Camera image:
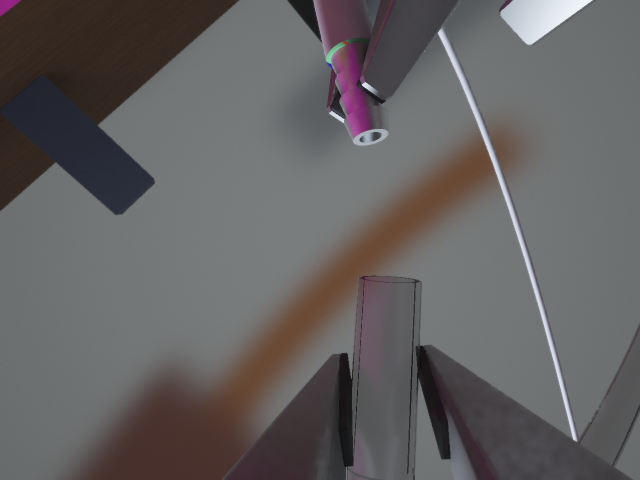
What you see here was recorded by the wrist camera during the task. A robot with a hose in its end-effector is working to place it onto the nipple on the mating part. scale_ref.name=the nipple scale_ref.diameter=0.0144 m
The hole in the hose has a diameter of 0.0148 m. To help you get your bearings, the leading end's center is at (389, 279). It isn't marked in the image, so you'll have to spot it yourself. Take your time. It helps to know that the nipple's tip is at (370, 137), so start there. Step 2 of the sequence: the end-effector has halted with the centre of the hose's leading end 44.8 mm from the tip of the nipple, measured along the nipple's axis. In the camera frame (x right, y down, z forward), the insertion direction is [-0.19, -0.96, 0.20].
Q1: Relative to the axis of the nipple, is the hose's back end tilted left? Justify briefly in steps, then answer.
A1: Leading end at (389, 279)
50 mm back along its center line: (380, 466)
If it were straight, that would be at (430, 464)
The difference has a component of 49.5 px left
At about 3.78 px/mm, that's 49.5 / 3.78 = 13.1 mm
Its back end leans asin(13.1 / 50) = 15° that way, so its leading end points right
Answer: yes
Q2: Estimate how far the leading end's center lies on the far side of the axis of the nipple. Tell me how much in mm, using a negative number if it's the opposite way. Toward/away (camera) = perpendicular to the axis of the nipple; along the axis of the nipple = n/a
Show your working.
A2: Leading end at (389, 279), nipple at (370, 137)
Gap along the axis ≈ 44.8 mm
Pushed straight on, it lands at (357, 136)
Its miss has a component of 3.8 px to the near side
Scale that way ≈ 1.29 px/mm
Offset = 3.8 / 1.29 = 2.9 mm
Answer: -2.9
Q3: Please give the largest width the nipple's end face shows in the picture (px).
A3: 36
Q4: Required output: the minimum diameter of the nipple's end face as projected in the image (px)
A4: 14
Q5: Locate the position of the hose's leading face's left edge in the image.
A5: (358, 277)
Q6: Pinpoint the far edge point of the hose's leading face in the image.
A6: (390, 282)
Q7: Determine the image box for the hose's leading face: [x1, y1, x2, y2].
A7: [358, 275, 422, 283]
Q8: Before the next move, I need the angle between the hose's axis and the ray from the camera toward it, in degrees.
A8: 84
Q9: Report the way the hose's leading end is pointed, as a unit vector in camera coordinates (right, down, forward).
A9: [0.08, -0.98, 0.18]
